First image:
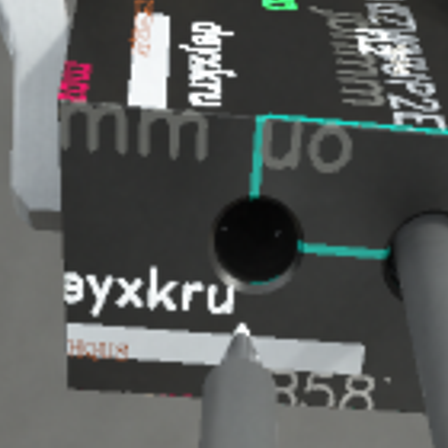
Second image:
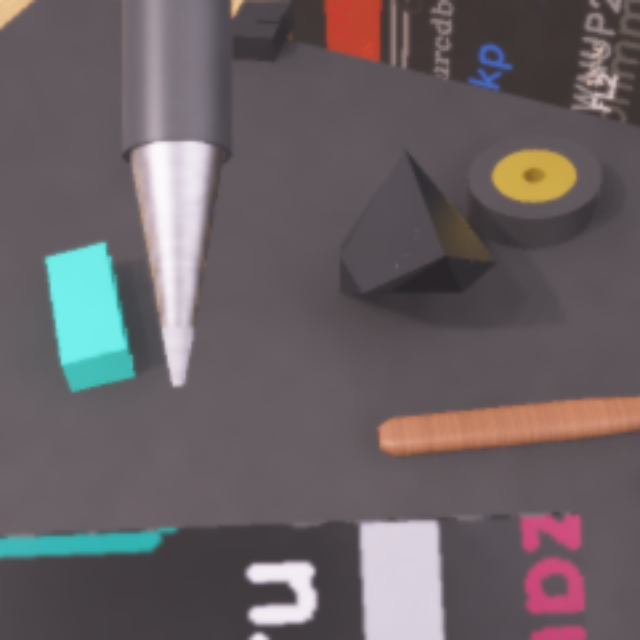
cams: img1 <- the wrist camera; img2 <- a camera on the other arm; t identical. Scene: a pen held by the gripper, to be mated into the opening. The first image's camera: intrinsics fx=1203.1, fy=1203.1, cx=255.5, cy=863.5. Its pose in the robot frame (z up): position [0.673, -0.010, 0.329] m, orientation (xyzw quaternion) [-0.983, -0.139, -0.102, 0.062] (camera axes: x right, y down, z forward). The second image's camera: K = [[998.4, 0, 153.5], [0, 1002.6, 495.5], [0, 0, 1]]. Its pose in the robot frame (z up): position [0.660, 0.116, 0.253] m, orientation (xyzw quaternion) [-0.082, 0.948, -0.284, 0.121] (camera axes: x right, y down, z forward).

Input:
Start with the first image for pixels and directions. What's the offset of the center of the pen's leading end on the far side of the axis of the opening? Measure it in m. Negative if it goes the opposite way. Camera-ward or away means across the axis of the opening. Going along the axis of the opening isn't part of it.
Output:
+0.0044
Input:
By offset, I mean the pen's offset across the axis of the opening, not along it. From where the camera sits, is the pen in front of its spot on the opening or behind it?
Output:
behind
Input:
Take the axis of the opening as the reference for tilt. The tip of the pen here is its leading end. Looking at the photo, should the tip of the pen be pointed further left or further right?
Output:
It should be pointed further left.
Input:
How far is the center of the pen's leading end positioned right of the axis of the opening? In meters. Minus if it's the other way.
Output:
-0.0021
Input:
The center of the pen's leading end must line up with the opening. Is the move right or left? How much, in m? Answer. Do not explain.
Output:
right, 0.0021 m
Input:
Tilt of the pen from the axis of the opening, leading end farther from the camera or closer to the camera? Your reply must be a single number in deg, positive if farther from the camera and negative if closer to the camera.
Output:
+4.4
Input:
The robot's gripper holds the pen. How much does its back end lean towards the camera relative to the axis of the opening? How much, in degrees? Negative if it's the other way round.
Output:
+4.4
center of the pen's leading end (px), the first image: (242, 327)
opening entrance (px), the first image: (256, 246)
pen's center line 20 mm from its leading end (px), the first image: (239, 409)
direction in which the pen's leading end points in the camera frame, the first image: [0.01, -0.74, 0.68]
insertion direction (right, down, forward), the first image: [-0.03, -0.79, 0.62]
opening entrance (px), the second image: (161, 529)
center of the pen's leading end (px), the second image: (178, 385)
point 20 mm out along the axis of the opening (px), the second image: (150, 241)
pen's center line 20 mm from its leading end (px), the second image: (177, 110)
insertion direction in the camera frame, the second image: [0.04, 1.00, -0.04]
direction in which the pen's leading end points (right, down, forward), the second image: [0.00, 1.00, 0.03]
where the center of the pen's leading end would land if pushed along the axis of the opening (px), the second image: (183, 528)
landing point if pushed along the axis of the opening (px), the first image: (240, 283)
